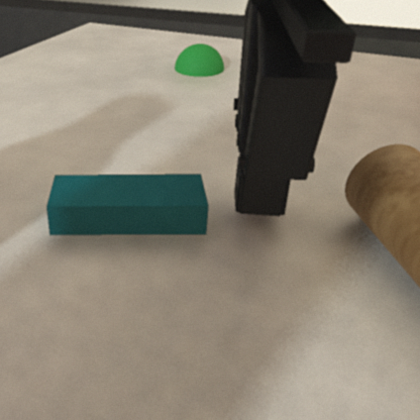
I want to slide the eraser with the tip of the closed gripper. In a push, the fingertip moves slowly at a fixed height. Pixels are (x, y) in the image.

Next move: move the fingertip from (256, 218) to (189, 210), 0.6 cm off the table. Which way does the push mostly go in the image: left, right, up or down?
left

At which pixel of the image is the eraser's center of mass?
(127, 203)

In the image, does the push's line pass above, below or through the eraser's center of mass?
Through it

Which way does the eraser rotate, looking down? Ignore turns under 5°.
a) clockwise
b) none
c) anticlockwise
b
